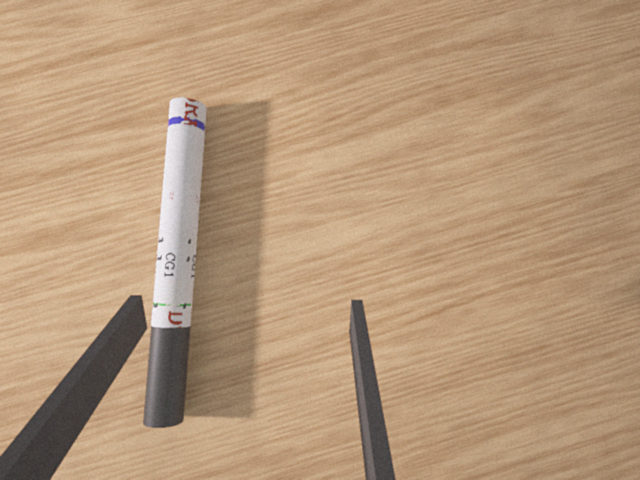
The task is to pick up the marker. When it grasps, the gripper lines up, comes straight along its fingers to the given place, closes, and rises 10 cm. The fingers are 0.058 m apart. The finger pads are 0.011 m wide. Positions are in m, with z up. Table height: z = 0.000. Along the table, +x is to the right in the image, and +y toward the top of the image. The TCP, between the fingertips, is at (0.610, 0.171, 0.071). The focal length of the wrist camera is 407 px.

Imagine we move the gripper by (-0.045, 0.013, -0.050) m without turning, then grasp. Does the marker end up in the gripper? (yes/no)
no

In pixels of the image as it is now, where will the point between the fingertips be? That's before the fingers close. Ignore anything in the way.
(158, 271)
